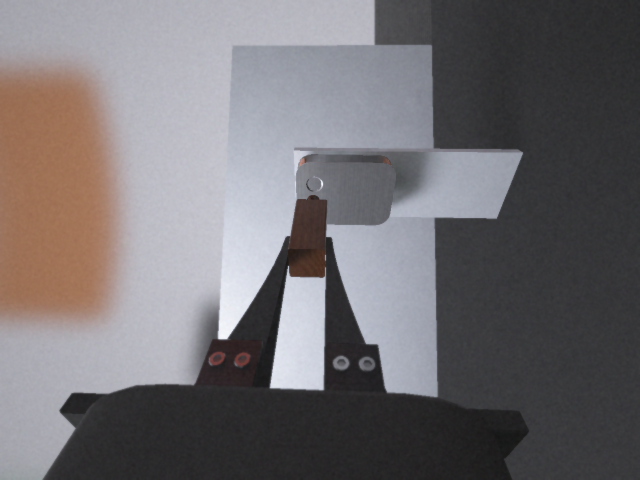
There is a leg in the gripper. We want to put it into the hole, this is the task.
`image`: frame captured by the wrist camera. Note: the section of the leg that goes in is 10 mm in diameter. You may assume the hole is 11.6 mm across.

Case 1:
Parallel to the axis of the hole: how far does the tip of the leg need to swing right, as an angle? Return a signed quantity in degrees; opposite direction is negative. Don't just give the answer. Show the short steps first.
Tip at (313, 200)
50 mm back along its center line: (309, 239)
If it were straight, that would be at (309, 239)
The difference has a component of 0.5 px left
At about 1.66 px/mm, that's 0.5 / 1.66 = 0.3 mm
Its rear end leans asin(0.3 / 50) = 0° that way
Answer: 0
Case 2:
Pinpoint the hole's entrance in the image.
(314, 184)
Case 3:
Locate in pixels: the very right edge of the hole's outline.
(321, 185)
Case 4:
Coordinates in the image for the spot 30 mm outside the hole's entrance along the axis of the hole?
(312, 201)
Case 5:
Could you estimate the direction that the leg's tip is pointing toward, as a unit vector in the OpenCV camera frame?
[0.04, -0.56, 0.83]
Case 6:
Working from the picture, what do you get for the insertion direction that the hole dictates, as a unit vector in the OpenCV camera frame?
[0.04, -0.56, 0.83]
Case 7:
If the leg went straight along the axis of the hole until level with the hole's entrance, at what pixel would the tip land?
(314, 185)
